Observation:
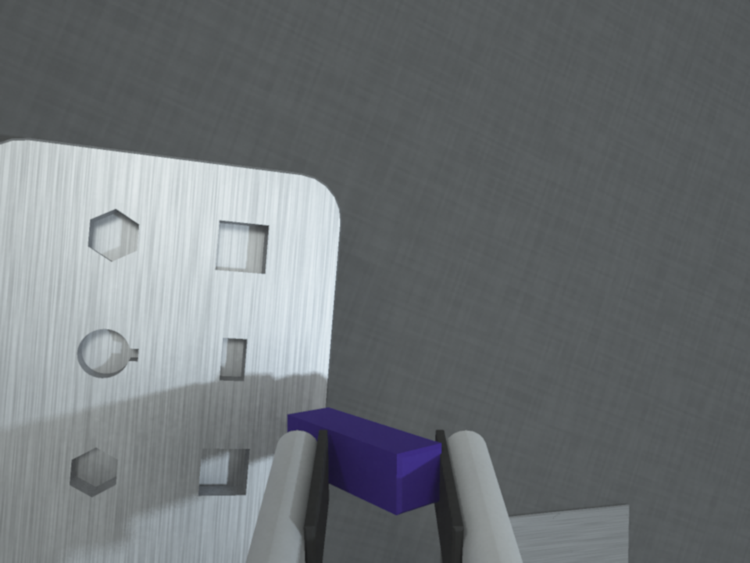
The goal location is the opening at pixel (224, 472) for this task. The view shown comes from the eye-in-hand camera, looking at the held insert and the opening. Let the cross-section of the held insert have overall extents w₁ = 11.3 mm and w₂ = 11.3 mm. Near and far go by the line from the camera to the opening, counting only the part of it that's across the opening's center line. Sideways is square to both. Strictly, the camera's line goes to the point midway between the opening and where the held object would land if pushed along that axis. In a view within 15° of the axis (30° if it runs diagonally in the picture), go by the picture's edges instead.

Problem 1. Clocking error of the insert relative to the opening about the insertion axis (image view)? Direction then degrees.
CCW 5 deg

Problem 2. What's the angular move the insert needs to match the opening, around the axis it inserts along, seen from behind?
5 degrees clockwise

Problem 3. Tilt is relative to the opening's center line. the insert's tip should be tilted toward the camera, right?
no

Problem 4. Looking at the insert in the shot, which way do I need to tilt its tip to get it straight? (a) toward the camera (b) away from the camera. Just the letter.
b

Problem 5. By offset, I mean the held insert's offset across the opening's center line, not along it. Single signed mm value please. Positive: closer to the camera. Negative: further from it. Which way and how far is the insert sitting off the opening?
3.8

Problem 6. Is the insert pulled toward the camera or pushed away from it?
pulled

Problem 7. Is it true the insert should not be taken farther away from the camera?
No

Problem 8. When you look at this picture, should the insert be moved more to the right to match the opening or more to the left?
left

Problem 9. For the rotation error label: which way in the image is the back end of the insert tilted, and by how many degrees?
Right, 19°

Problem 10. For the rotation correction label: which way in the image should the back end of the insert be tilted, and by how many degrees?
Left, 19°

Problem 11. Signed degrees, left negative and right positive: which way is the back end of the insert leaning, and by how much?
+19°
